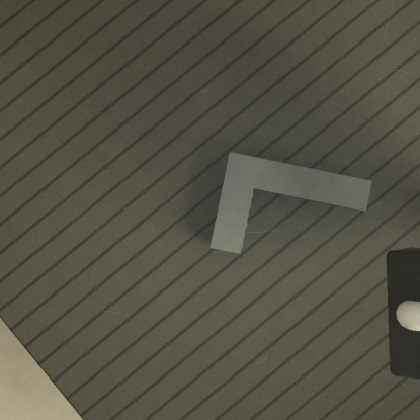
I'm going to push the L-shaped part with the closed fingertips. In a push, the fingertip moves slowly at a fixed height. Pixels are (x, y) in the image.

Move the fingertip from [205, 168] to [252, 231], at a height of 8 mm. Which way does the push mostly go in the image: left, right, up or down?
down

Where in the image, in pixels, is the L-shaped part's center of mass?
[276, 193]

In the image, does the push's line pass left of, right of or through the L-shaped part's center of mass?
Left of it

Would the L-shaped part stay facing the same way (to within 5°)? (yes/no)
no
